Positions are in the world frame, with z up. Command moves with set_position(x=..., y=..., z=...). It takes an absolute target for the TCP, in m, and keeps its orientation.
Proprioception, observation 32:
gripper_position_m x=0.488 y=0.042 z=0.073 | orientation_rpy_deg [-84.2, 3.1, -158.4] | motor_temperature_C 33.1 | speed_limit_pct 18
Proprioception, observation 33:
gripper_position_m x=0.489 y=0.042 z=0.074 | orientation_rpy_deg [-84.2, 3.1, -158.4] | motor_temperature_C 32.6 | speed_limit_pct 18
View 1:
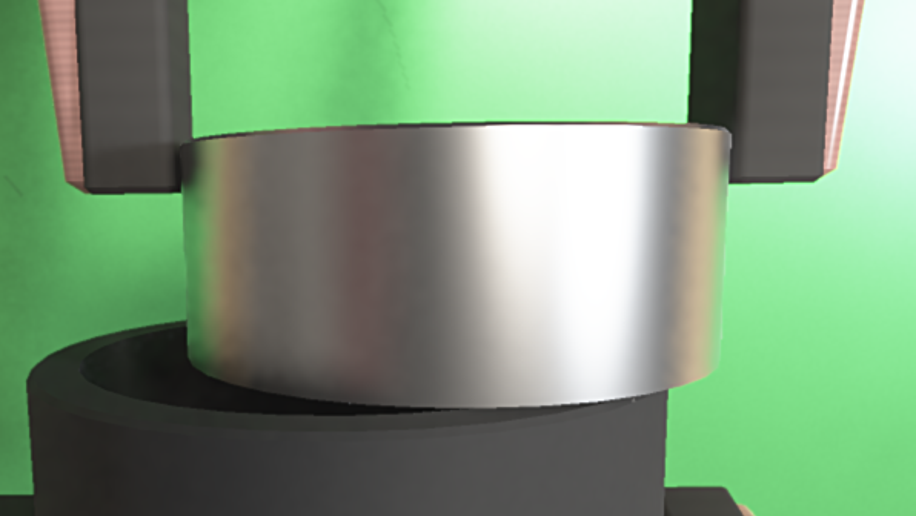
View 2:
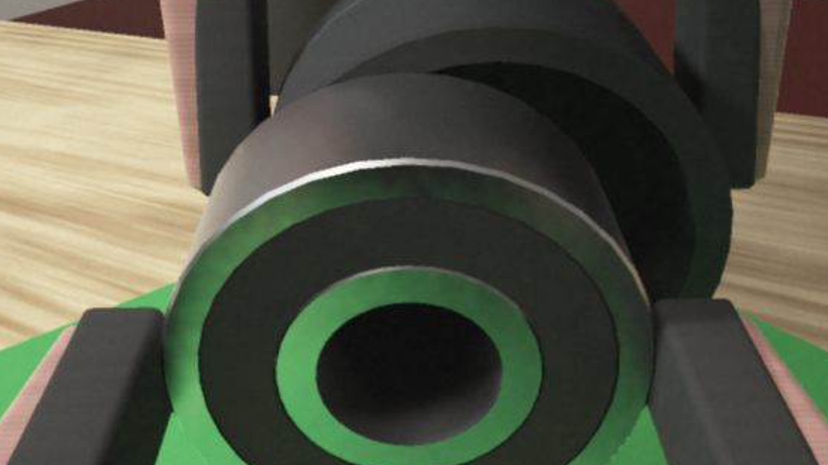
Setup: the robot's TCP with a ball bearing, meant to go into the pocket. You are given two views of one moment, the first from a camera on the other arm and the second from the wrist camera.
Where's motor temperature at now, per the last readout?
32.6 C
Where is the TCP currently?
x=0.489 y=0.042 z=0.074
